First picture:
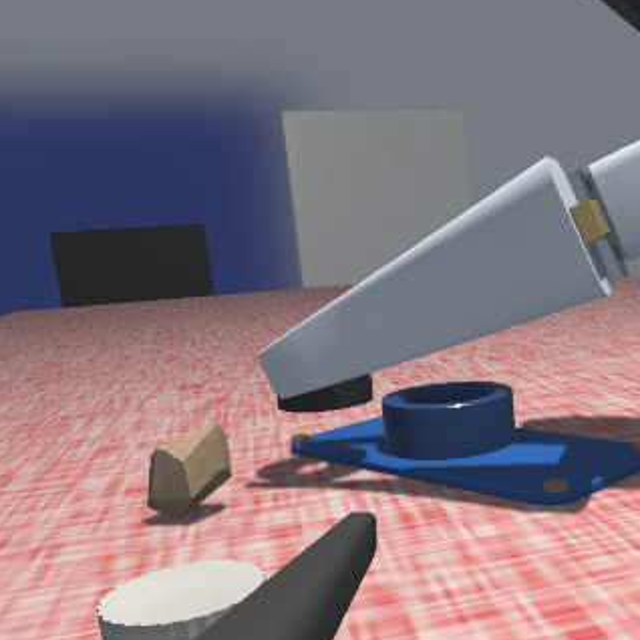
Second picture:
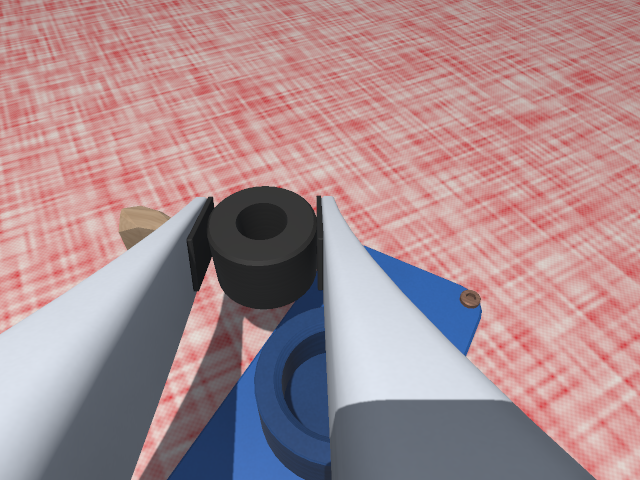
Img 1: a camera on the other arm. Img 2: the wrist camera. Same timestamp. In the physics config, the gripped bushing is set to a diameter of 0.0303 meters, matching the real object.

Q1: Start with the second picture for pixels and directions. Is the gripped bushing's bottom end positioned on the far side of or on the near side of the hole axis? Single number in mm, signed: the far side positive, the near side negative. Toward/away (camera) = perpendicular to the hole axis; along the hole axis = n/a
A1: 35

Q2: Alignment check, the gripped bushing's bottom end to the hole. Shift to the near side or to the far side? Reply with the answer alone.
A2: near side

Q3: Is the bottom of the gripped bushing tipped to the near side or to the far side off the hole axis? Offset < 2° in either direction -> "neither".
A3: neither
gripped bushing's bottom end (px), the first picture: (326, 402)
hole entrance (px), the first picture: (447, 393)
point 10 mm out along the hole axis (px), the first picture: (444, 364)
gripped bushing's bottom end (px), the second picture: (267, 267)
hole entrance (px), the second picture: (339, 375)
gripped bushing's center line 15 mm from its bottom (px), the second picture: (263, 234)
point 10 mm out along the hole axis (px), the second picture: (341, 357)
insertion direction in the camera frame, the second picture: [-0.01, 0.67, 0.74]
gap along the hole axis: 2 mm
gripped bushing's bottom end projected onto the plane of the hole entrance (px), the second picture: (267, 272)
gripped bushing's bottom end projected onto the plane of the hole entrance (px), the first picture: (327, 409)

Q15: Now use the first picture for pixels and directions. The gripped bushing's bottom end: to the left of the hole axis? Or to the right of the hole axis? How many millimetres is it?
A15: 40 mm left

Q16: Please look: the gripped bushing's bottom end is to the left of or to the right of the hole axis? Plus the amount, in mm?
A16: 40 mm left

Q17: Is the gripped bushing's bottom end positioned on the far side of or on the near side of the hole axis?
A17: near side

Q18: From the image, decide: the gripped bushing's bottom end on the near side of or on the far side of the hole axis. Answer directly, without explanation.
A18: near side

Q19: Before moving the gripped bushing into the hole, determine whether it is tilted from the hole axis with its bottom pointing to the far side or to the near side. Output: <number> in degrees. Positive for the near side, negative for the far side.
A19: 0.0
